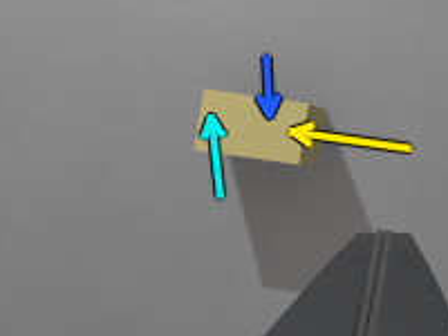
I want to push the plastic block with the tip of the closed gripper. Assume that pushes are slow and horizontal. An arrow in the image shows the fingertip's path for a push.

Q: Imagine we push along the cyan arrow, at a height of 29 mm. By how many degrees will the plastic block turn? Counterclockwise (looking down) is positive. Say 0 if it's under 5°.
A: -33
